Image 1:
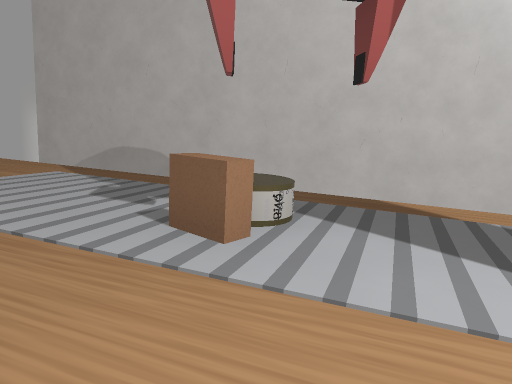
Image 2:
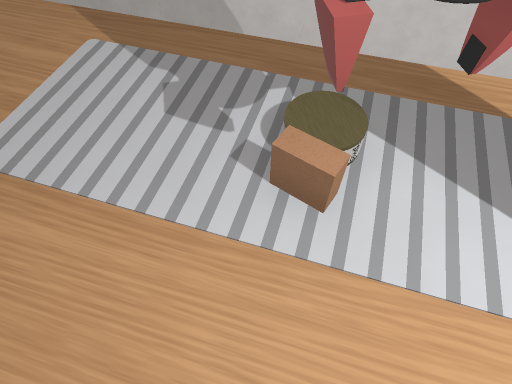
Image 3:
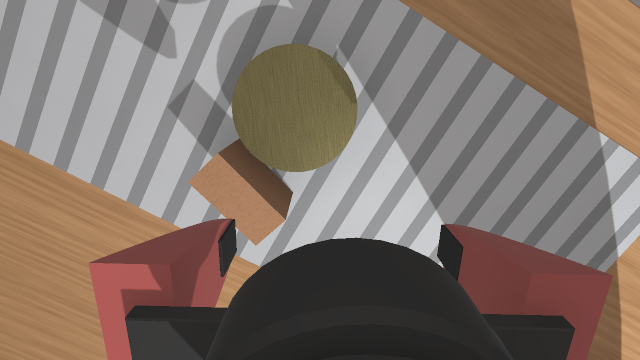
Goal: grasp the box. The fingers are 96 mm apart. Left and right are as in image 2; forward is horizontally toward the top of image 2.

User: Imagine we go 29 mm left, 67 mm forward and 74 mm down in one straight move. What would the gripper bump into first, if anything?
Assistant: Nothing
